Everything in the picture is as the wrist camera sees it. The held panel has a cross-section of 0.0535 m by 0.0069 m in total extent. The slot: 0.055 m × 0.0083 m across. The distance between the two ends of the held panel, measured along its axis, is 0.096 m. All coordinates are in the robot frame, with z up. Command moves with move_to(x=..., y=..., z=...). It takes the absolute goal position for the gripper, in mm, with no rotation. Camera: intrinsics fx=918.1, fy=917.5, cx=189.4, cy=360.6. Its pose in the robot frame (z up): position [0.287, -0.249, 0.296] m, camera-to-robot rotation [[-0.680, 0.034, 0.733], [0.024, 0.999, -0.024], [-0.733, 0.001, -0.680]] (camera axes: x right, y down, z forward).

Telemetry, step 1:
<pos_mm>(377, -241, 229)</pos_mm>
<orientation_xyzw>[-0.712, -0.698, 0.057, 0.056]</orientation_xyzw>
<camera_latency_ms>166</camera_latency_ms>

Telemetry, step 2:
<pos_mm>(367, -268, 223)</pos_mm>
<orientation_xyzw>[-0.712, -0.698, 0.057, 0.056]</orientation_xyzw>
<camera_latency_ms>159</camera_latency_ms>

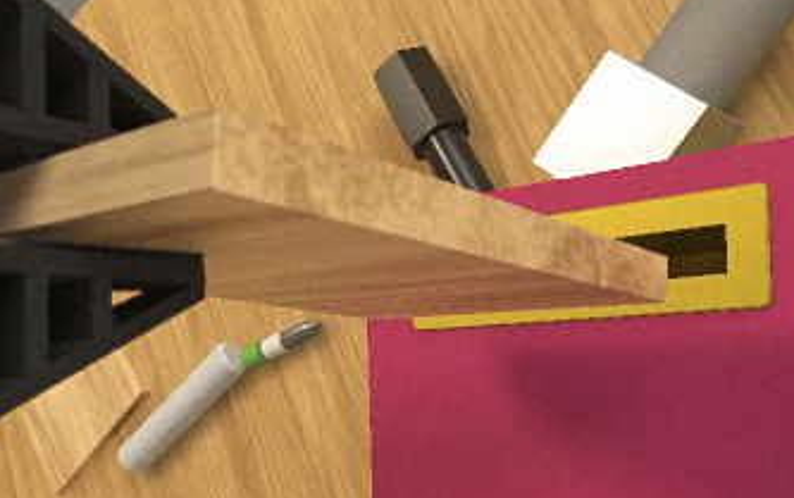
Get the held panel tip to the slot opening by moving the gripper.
move_to(x=366, y=-274, z=202)
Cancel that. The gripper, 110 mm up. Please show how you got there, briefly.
Now at (367, -268, 223)
Move by (0, 0, 110)
x: 367 + 0 = 367
y: -268 + 0 = -268
z: 223 + 110 = 333
=> move_to(x=367, y=-268, z=333)
